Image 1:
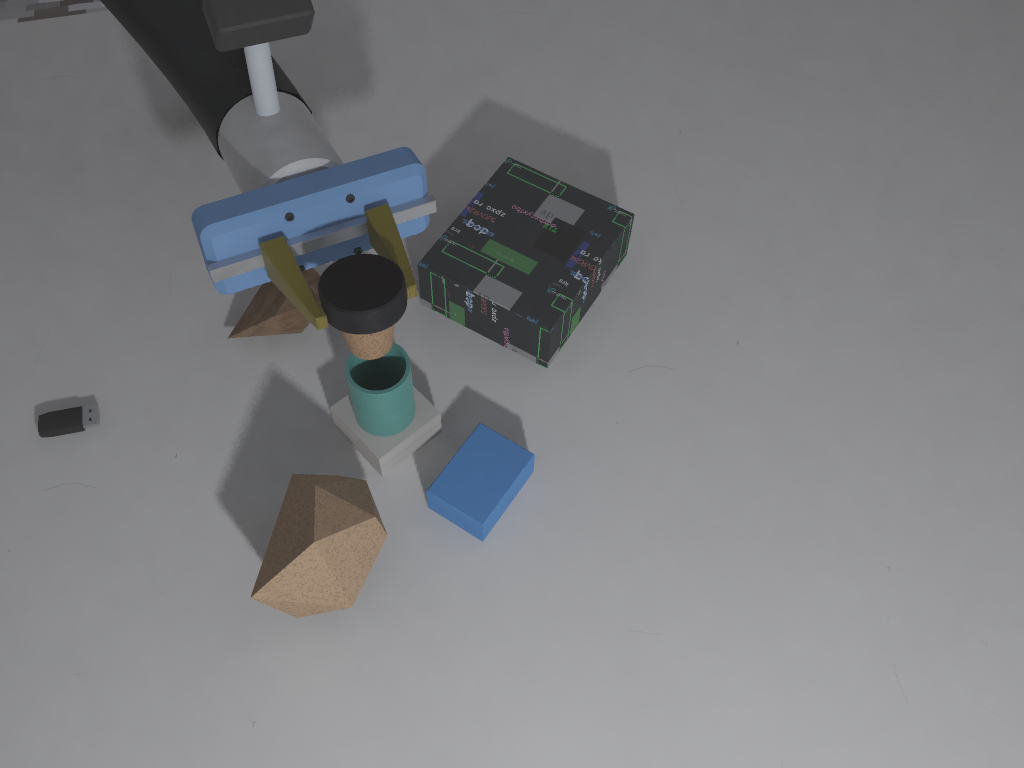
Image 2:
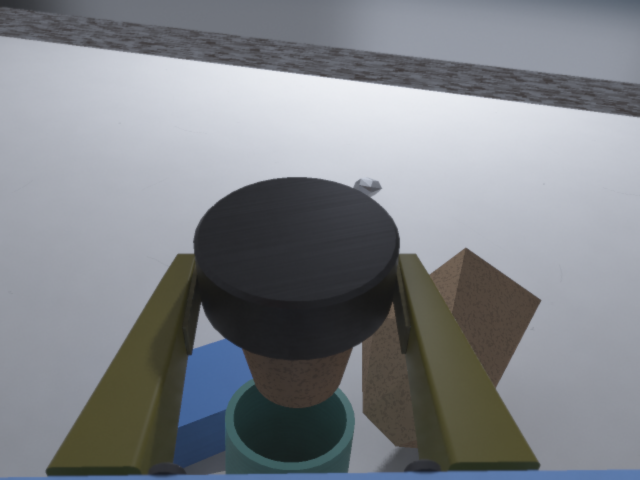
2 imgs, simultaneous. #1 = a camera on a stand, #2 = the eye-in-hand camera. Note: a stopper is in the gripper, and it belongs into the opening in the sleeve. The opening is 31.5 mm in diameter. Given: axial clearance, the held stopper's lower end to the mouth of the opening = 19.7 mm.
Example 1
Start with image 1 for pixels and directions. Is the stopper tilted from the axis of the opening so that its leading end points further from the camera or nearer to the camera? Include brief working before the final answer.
Leading end at [370, 343]
30 mm back along its center line: [364, 303]
If it were straight, that would be at [364, 310]
The difference has a component of 6.9 px further from the camera
At about 1.57 px/mm, that's 6.9 / 1.57 = 4.4 mm
Its top leans asin(4.4 / 30) = 8° that way, so its leading end points nearer to the camera
Final answer: Nearer
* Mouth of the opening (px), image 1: [377, 366]
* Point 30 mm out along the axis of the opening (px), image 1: [372, 335]
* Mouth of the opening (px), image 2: [290, 415]
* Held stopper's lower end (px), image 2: [297, 369]
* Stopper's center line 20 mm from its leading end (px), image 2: [297, 315]
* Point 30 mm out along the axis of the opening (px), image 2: [295, 332]
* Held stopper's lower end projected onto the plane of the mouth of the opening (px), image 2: [294, 422]
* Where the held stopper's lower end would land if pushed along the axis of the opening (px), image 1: [374, 363]

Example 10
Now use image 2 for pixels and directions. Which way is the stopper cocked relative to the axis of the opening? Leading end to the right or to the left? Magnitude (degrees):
3° right

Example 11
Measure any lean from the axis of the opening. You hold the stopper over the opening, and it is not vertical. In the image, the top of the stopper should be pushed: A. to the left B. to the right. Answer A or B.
B
